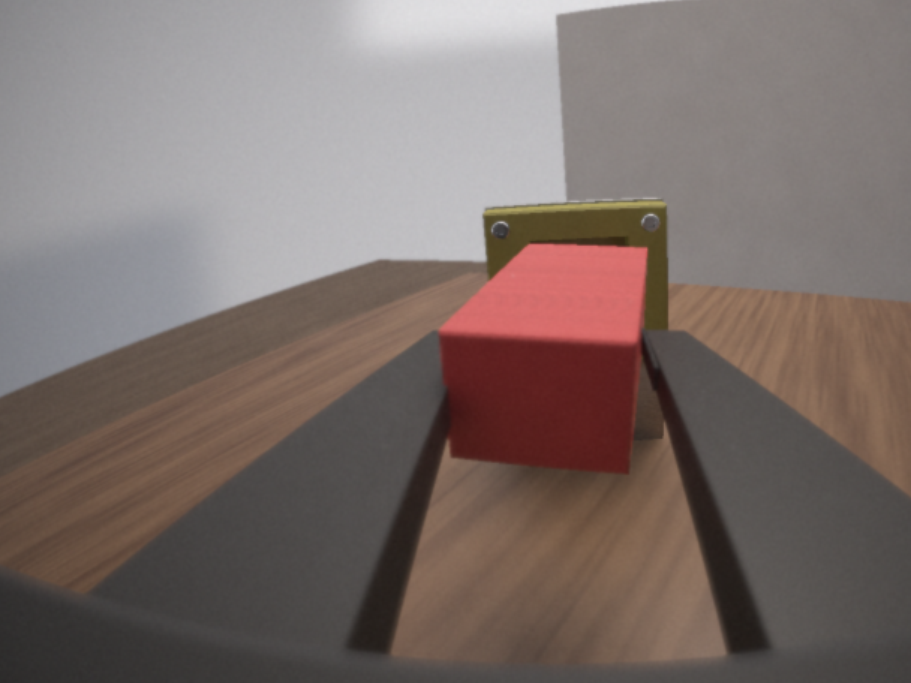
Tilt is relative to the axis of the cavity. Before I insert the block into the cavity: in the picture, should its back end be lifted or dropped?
Lifted

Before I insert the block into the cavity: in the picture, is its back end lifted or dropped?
Dropped

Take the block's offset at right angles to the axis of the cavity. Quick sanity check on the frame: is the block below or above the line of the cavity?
Above

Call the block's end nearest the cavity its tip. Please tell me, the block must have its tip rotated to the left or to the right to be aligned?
To the left.

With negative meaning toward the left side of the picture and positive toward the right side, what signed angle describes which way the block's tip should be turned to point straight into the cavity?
-9°

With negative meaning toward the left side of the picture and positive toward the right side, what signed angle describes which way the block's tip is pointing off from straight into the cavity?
+9°

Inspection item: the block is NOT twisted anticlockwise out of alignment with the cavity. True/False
True

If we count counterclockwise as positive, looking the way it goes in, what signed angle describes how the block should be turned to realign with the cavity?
3°

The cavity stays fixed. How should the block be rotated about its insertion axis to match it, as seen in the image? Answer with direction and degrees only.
counterclockwise 3 degrees
